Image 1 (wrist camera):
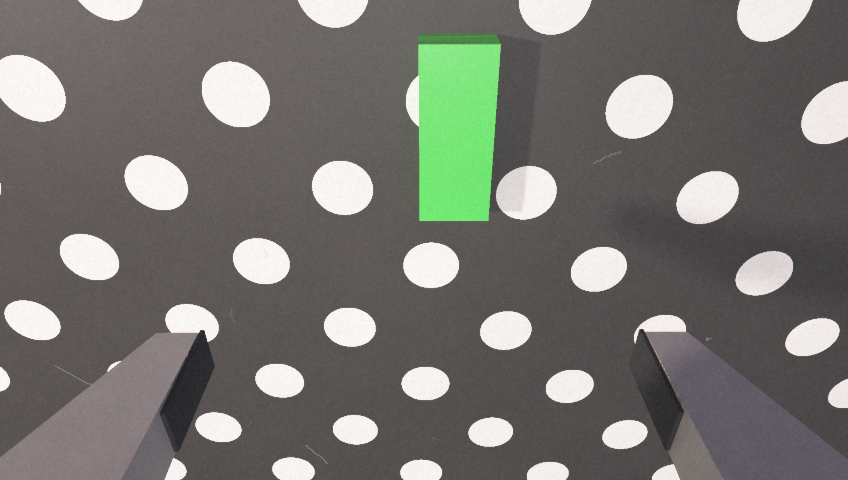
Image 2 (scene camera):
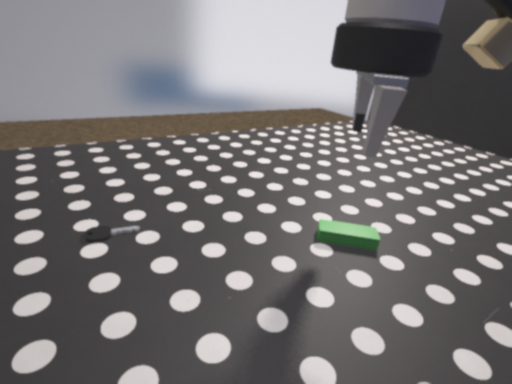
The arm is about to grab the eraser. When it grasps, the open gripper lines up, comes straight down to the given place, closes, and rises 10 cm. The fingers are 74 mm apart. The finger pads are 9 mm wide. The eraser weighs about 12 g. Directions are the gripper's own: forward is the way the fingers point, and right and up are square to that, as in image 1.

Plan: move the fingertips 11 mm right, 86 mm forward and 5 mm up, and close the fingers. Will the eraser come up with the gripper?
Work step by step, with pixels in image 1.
Open fingertips: [334, 133] and [582, 132]
Their height above the table: 8 mm
Way in: clear.
The fingers overlap it by 4 mm from their tips.
Width at the pads: 21 mm
Once gripped, the pads press on it head-on.
Weight: about 12 g
Center of mass: [455, 132], 1 mm horizontally from the middle of where it's gripped
The pads can hold that.
Answer: Yes.
